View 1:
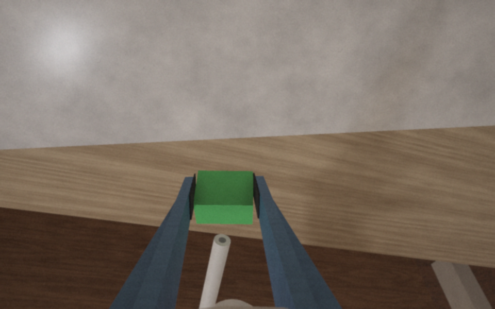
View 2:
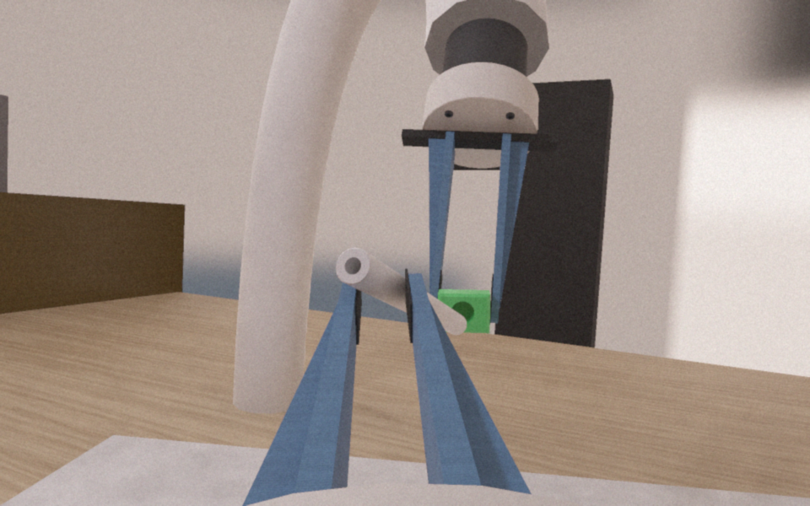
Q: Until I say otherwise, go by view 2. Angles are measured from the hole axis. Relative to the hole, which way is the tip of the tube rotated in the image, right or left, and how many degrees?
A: Right, 11 degrees

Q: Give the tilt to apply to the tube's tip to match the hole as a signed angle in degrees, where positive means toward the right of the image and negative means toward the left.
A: -11°

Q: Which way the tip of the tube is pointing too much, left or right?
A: It points too much to the right.

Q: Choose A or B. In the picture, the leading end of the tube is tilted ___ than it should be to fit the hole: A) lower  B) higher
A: A

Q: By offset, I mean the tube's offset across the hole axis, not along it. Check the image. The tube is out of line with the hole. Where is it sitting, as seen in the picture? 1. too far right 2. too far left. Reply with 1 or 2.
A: 2
